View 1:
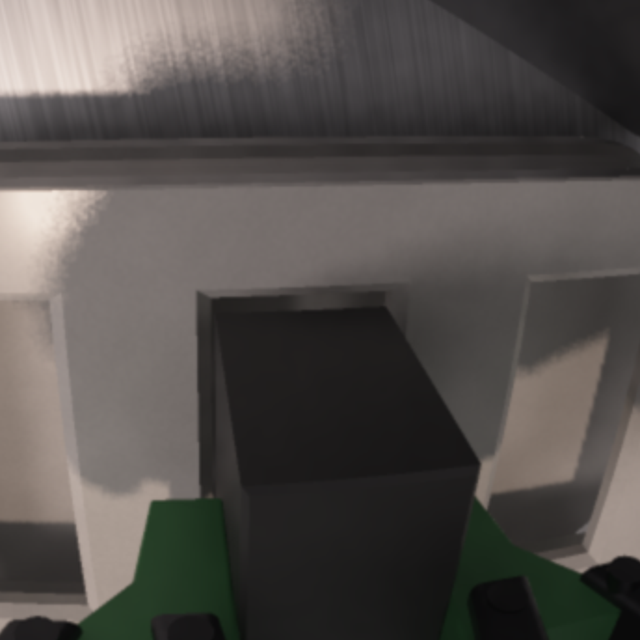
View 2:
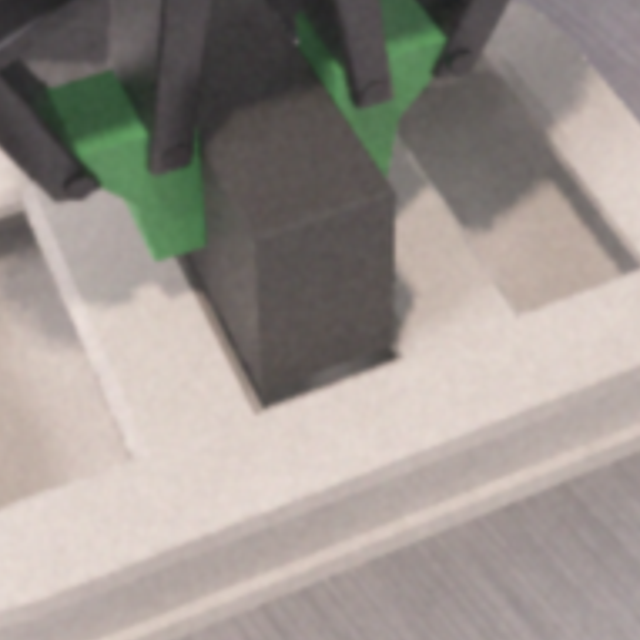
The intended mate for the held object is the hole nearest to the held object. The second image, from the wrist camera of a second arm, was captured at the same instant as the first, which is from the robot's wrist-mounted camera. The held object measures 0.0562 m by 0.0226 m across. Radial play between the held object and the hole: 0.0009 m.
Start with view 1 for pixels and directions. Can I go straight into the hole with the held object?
Yes. It's lined up and straight, so slide it straight in.
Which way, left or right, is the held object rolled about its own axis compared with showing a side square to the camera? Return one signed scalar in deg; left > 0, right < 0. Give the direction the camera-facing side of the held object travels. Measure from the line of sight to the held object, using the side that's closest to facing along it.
-13.2
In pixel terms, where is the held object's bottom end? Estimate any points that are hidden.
[292, 477]
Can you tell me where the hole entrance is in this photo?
[296, 476]
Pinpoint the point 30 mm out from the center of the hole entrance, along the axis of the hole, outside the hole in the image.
[335, 628]
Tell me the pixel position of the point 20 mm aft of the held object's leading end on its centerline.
[316, 572]
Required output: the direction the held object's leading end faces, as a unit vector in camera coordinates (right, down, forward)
[-0.10, -0.28, 0.95]
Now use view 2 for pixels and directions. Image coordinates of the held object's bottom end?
[258, 246]
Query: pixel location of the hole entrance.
[261, 246]
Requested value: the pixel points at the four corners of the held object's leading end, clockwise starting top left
[144, 158], [253, 123], [387, 345], [264, 391]
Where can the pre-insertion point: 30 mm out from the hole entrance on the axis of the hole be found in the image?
[255, 119]
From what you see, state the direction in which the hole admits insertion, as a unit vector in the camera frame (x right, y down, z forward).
[0.04, 0.78, 0.63]
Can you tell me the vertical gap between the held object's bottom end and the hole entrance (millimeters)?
0
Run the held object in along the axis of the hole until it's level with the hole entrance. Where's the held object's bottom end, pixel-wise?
[258, 247]
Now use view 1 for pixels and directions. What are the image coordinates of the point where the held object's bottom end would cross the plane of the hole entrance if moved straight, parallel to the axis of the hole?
[292, 476]
